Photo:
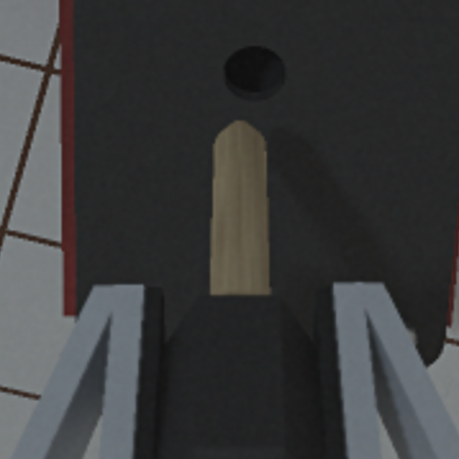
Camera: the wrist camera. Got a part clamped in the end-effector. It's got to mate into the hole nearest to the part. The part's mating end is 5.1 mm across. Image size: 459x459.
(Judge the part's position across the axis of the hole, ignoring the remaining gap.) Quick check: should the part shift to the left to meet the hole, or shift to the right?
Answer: It should shift to the right.
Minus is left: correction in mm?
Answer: 2 mm
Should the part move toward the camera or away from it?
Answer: toward
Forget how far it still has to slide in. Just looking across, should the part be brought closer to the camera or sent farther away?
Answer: closer
